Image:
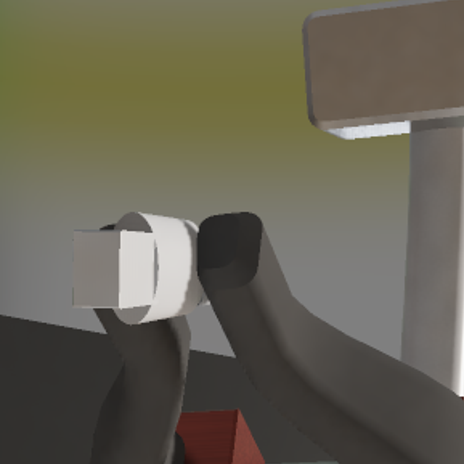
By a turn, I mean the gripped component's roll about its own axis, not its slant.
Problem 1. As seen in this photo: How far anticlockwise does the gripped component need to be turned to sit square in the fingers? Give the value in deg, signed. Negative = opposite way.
6
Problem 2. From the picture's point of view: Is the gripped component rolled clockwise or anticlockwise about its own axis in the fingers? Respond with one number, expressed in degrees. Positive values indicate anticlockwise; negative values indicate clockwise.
-6
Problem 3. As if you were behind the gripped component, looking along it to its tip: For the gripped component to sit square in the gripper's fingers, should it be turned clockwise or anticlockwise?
clockwise
